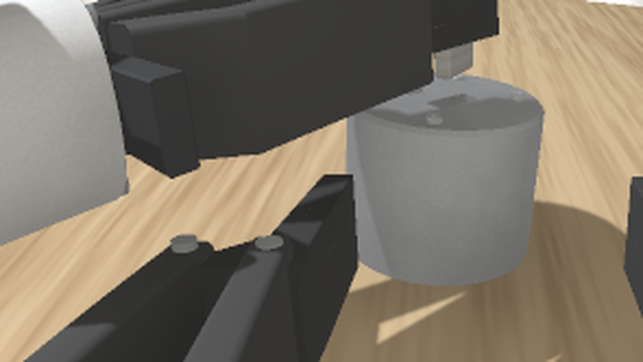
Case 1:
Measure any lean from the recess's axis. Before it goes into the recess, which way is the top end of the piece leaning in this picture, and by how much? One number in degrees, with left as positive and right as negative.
6°

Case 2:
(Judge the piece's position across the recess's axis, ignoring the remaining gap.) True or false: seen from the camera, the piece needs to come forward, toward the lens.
False

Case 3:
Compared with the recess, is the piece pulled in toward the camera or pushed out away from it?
Pulled in

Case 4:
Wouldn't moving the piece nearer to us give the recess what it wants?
No
